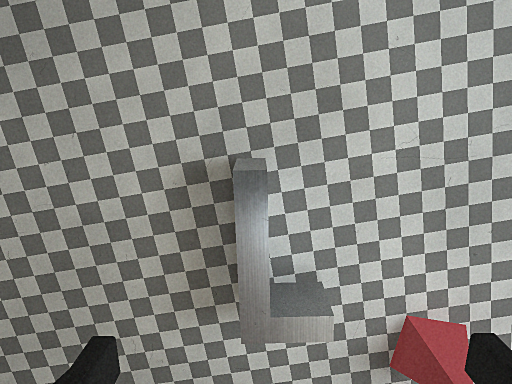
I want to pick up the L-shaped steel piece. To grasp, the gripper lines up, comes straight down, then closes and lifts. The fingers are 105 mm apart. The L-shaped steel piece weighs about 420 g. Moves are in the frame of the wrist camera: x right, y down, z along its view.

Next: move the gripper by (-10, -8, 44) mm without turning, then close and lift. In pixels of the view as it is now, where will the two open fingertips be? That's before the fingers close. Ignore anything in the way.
(137, 286) and (379, 284)

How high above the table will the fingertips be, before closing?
40 mm

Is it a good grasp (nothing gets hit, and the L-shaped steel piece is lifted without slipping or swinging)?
No.

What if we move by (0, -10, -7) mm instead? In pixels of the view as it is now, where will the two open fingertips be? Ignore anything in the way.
(108, 329) and (482, 326)

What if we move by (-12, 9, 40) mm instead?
(128, 329) and (377, 327)
